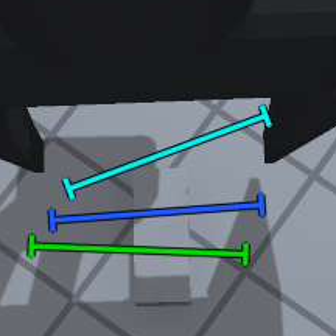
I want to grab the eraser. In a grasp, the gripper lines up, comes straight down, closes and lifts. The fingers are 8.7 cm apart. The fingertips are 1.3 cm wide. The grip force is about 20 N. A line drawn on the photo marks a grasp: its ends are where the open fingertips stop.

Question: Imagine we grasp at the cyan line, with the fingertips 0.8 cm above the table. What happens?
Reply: A finger catches its edge, and pushes it aside.
